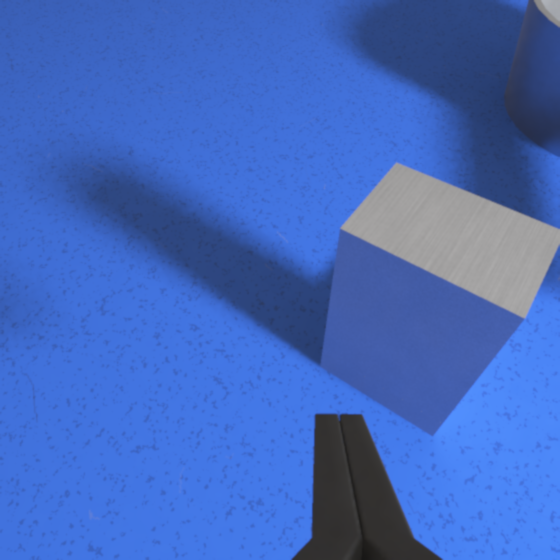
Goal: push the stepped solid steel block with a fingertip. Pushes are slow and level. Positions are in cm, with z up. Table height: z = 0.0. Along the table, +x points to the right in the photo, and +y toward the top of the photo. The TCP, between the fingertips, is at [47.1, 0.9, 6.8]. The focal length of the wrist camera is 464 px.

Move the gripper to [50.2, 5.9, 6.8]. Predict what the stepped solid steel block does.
It slides along with almost no turn.

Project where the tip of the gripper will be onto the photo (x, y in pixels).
[447, 240]

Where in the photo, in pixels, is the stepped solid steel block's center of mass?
[421, 308]

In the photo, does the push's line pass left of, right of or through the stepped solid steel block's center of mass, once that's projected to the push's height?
Through it

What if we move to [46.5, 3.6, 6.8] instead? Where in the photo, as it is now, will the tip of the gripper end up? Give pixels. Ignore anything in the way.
[302, 321]

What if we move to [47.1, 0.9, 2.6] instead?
[322, 492]

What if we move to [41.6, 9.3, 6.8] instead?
[132, 157]

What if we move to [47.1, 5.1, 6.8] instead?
[324, 265]
